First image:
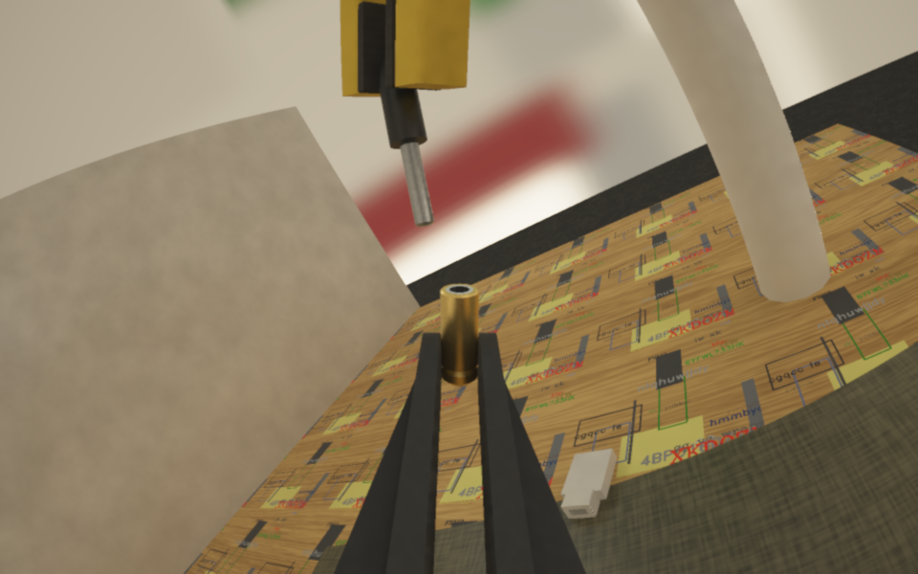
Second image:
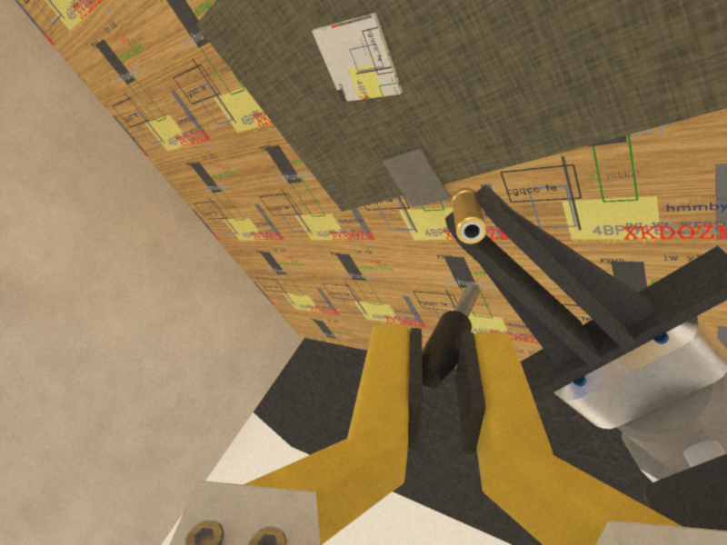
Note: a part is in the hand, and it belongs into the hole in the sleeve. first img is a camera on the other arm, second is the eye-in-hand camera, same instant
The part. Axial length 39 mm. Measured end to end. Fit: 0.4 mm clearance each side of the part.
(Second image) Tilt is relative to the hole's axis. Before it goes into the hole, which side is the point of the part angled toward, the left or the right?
It's angled toward the right.
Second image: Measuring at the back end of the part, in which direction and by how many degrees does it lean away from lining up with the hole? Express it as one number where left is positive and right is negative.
+18.2°
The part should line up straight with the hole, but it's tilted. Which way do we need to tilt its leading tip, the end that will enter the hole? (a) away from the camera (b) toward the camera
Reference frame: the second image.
b
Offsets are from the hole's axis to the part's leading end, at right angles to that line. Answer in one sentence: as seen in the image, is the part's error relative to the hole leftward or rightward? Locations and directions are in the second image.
Its error is leftward.
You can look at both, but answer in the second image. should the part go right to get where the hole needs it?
yes
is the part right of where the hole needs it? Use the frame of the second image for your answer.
no
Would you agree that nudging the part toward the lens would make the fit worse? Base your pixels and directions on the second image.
No
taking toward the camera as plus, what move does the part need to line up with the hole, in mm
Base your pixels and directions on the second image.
+9 mm
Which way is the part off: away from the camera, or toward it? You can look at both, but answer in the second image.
away
